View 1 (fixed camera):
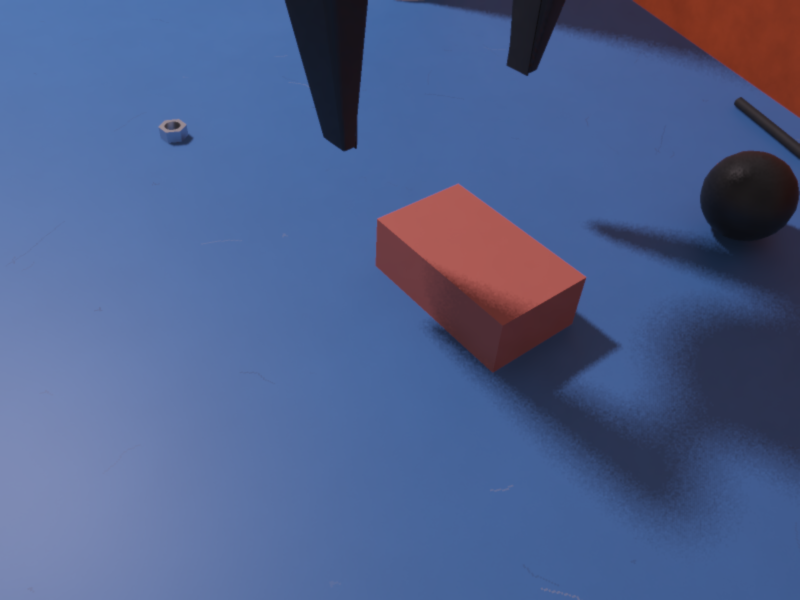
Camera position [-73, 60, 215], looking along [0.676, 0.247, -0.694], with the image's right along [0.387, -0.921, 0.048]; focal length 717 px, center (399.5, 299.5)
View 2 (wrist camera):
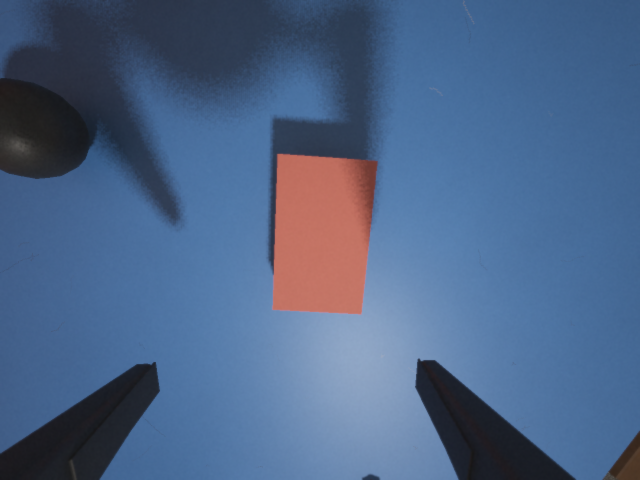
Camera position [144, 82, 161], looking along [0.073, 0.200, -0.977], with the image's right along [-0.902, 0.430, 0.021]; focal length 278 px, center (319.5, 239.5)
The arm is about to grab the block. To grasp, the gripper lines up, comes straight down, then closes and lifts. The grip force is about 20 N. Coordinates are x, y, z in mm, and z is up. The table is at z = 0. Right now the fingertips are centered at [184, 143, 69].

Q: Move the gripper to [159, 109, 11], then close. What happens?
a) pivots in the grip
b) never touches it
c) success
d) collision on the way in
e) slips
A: c

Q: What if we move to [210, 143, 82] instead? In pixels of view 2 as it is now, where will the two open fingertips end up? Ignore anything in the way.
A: [68, 435] and [360, 430]
